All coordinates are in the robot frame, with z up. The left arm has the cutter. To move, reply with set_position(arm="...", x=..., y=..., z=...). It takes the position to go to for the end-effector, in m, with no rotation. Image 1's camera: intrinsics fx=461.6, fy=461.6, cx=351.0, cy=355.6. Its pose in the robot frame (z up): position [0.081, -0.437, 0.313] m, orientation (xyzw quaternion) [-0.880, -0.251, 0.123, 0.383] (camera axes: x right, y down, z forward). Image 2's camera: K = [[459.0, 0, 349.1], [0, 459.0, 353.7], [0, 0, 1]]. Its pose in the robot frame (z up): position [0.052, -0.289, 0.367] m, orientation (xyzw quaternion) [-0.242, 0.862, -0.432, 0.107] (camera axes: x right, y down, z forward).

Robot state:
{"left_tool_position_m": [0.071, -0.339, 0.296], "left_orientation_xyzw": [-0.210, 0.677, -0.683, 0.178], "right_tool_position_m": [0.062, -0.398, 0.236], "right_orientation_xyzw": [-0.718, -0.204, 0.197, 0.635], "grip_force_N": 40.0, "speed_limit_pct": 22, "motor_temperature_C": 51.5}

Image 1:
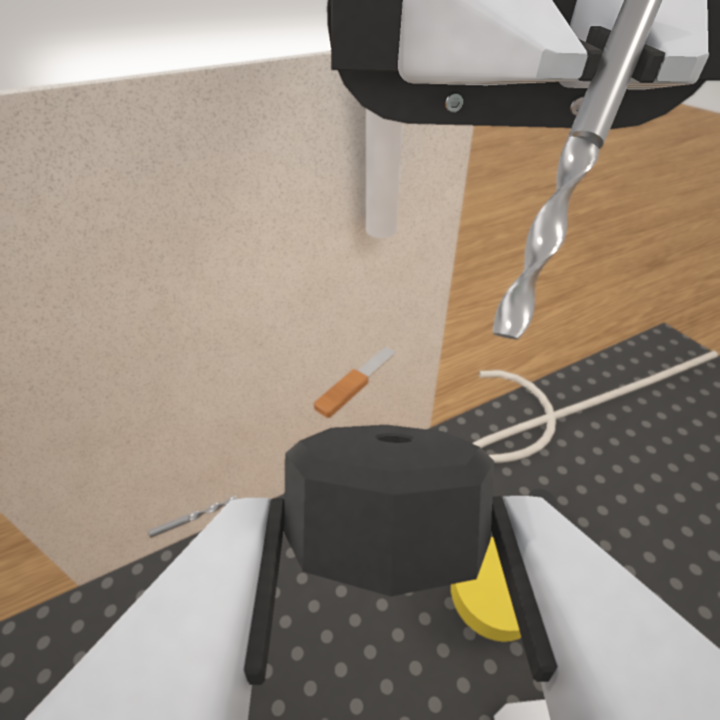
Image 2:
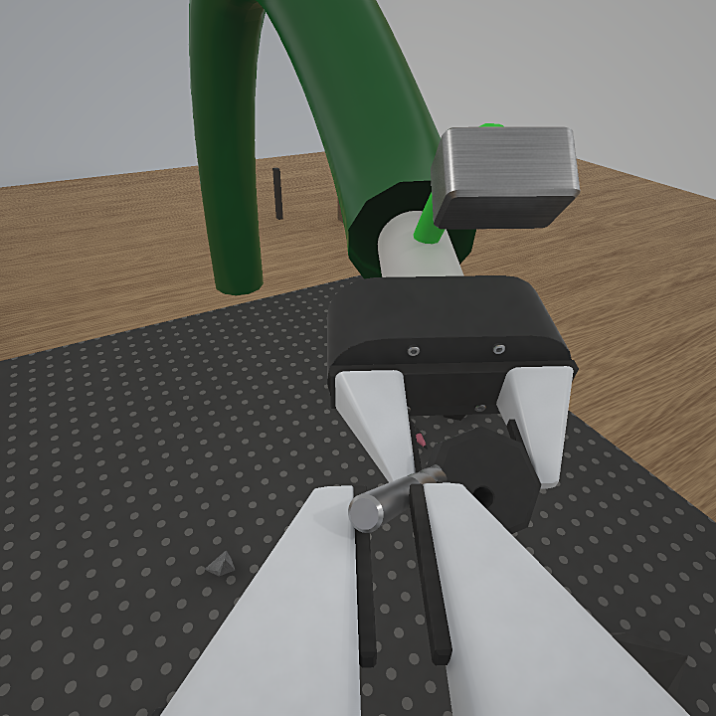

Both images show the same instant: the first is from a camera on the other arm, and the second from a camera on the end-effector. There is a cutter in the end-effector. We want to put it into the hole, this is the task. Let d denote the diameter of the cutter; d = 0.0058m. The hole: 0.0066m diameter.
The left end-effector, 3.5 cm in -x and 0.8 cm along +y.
set_position(arm="left", x=0.036, y=-0.331, z=0.296)
